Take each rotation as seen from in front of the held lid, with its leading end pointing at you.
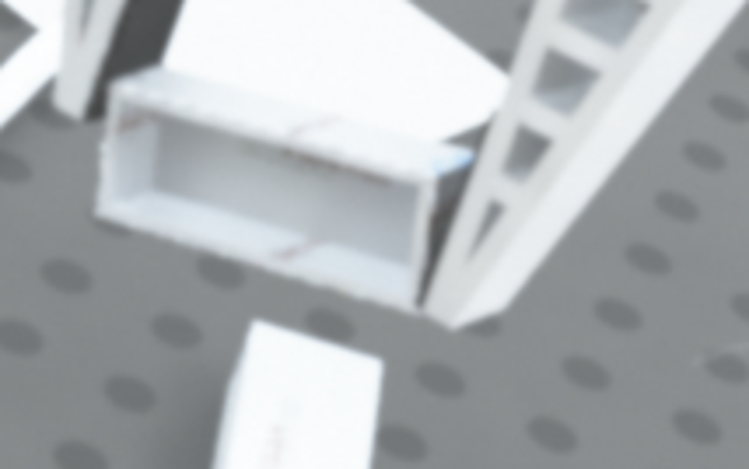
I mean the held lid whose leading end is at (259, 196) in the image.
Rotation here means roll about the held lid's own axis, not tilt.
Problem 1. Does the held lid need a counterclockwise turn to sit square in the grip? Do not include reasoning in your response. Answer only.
no

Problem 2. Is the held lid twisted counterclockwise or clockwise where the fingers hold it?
counterclockwise
